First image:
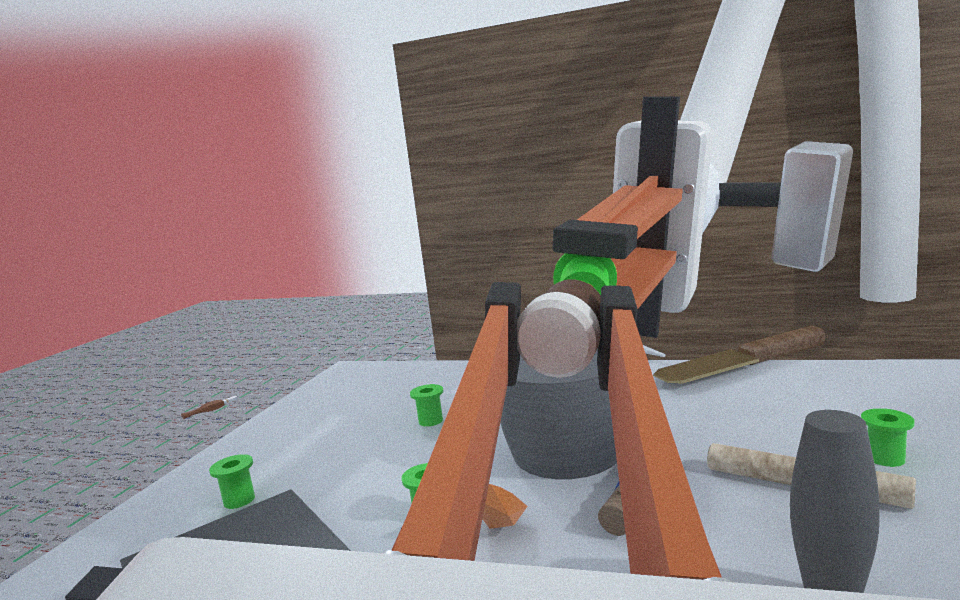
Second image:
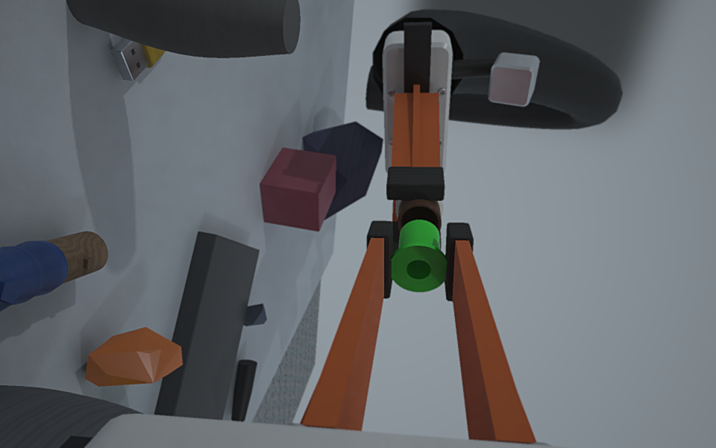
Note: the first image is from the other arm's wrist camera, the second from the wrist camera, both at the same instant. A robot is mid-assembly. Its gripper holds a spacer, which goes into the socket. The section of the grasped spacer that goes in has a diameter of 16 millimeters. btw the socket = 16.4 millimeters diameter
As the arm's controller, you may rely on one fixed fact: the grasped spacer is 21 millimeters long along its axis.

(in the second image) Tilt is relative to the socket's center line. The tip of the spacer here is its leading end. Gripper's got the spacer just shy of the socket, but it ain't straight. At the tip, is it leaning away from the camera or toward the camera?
Toward
